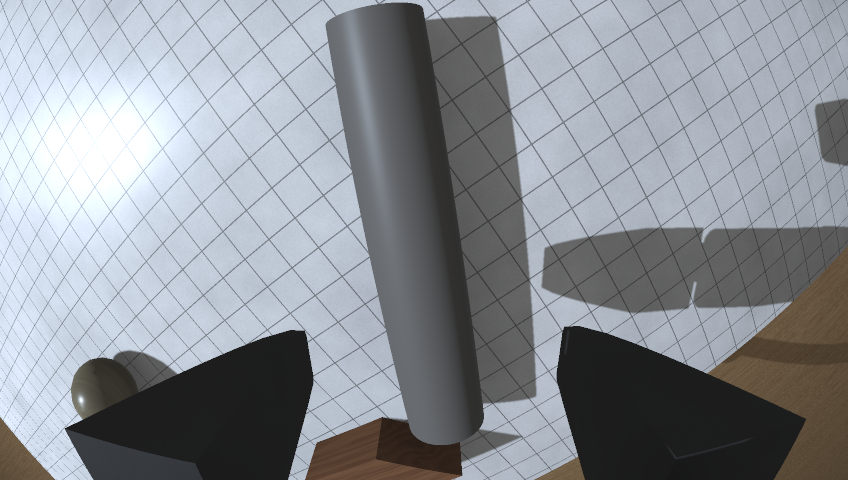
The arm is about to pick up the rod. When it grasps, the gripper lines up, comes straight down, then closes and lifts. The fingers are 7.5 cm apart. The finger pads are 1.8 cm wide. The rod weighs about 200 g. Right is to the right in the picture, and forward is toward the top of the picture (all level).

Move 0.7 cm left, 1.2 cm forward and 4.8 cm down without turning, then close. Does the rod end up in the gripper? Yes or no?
No

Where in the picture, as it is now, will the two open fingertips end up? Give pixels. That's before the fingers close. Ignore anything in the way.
(321, 262) and (512, 259)

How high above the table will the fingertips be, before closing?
3.4 cm

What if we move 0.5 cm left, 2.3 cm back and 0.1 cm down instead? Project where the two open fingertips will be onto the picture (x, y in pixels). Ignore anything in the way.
(305, 410) and (533, 409)

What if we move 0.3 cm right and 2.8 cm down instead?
(338, 314) and (548, 310)

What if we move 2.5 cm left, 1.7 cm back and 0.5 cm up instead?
(240, 401) and (475, 409)

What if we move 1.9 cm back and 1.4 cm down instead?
(326, 379) and (541, 376)

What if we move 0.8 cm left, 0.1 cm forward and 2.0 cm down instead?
(301, 320) and (521, 319)

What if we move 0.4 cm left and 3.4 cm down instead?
(323, 306) and (525, 303)

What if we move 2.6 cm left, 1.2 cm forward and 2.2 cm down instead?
(251, 287) and (470, 286)
